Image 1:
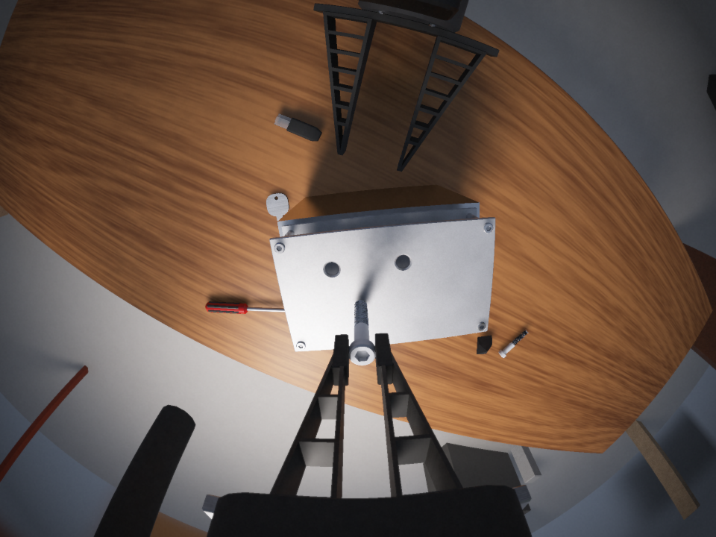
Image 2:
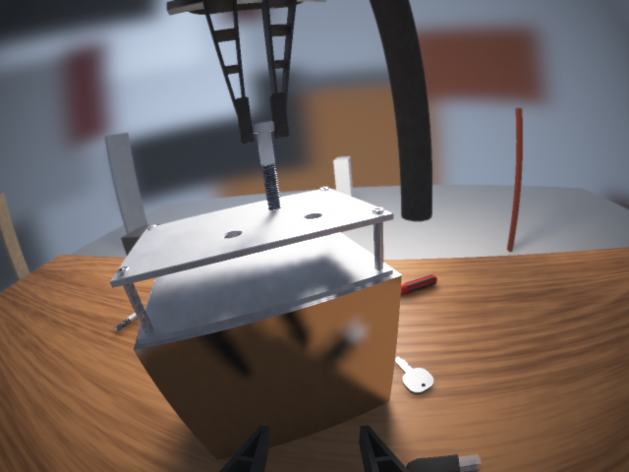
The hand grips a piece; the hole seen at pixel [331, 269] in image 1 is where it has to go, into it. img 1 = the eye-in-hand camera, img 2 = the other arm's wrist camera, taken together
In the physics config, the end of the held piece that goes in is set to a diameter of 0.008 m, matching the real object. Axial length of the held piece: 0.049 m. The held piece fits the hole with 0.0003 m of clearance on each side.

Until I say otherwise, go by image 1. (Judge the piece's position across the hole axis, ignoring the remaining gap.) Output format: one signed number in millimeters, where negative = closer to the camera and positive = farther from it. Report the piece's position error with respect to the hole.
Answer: 21.3

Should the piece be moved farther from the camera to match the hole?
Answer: No

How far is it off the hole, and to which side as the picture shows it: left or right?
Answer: 18.2 mm to the right
